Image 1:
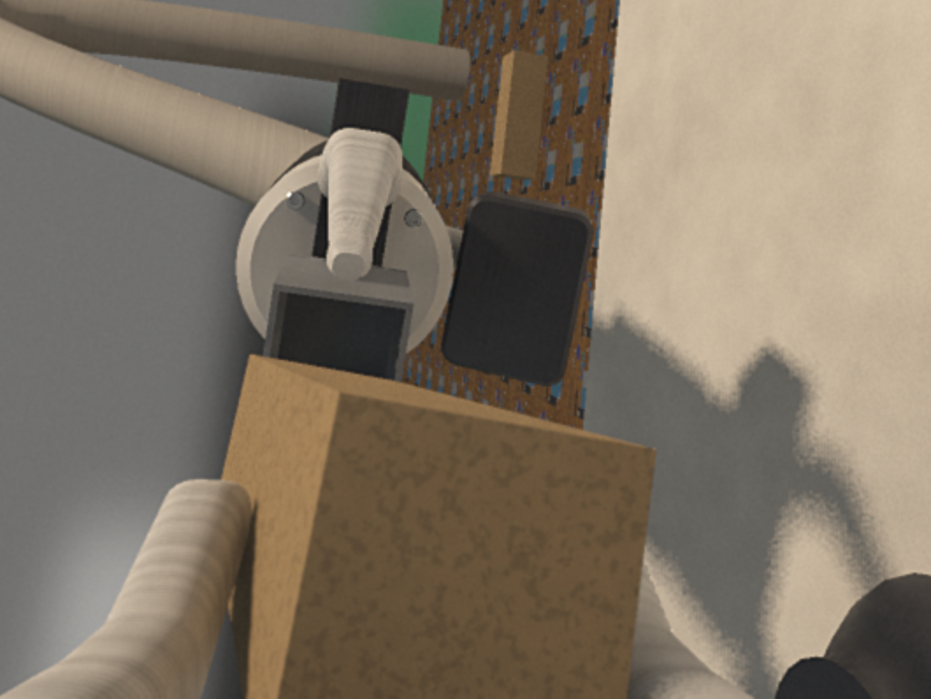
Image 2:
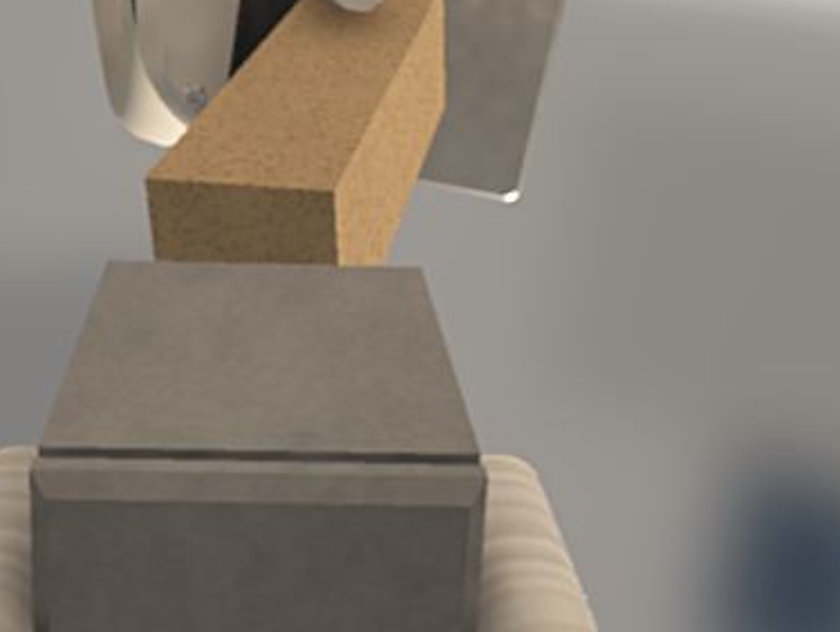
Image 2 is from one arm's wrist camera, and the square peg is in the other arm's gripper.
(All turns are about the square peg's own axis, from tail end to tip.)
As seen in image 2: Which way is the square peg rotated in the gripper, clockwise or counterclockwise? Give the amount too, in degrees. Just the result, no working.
Counterclockwise, 9.3°
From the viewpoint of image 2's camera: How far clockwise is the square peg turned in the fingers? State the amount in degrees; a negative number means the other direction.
-9.3
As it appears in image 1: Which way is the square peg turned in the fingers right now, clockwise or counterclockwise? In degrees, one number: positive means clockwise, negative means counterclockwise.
9.3
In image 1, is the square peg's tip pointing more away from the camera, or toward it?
Away
